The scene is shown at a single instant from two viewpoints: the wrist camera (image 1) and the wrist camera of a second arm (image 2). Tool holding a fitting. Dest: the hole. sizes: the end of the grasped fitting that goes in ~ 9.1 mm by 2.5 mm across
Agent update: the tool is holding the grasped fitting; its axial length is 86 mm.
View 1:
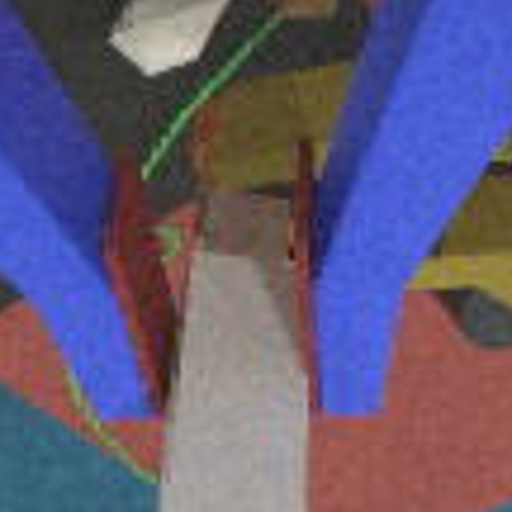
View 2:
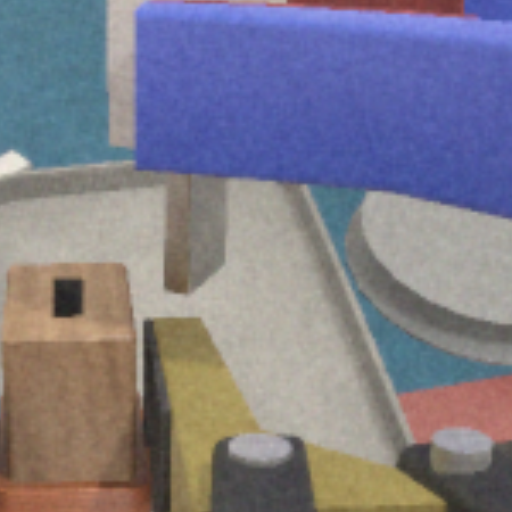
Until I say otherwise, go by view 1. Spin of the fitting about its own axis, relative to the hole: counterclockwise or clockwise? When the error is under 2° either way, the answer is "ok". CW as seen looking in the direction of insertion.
clockwise
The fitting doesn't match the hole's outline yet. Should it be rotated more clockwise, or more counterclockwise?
It should be rotated more counterclockwise.
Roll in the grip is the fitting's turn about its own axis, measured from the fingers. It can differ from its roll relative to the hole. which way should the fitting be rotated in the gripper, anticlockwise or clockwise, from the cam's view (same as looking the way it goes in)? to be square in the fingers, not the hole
anticlockwise
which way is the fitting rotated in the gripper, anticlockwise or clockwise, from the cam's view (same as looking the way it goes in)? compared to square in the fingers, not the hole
clockwise
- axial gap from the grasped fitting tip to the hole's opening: 1.8 mm
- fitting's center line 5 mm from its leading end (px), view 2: (196, 227)
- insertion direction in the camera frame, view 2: [0.01, 0.90, 0.44]
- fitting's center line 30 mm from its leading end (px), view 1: (233, 420)
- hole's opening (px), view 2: (67, 296)
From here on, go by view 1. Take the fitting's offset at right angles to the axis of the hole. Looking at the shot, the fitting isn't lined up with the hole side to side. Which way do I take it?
Right
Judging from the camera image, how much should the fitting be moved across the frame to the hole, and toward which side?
3.9 mm toward the right
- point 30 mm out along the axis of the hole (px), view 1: (268, 462)
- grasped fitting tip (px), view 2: (195, 277)
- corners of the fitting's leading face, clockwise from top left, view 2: (165, 291), (201, 261), (224, 265), (189, 295)
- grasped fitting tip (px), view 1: (249, 200)
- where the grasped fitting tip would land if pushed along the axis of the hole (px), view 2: (195, 295)
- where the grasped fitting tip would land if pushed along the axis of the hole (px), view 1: (250, 189)
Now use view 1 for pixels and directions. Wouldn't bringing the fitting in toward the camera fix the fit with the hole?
No
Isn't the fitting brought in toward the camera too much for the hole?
Yes
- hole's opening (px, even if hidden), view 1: (279, 254)
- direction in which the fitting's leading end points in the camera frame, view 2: [0.01, 0.90, 0.44]
